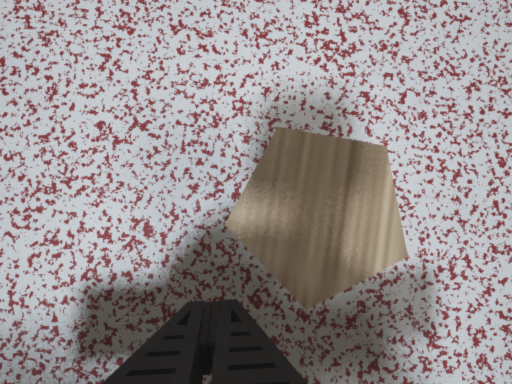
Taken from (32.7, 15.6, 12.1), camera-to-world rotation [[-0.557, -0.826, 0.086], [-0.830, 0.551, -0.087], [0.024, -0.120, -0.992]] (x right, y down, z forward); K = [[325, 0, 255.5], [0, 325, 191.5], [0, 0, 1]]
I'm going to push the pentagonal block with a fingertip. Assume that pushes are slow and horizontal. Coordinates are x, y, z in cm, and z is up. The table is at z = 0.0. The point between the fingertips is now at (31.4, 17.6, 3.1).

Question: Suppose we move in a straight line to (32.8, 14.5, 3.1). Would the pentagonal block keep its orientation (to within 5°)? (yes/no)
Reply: no
